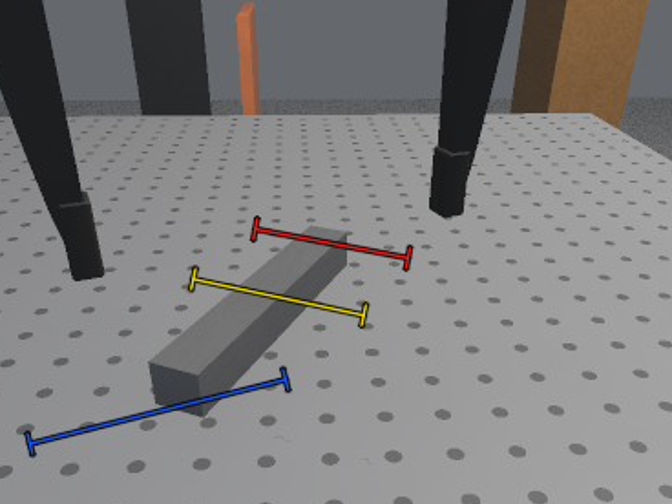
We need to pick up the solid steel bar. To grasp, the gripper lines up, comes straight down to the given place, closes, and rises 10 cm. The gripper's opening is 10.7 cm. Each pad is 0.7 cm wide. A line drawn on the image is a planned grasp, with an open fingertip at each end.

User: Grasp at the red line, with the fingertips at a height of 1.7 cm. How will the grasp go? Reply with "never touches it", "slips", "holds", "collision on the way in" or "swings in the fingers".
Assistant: swings in the fingers
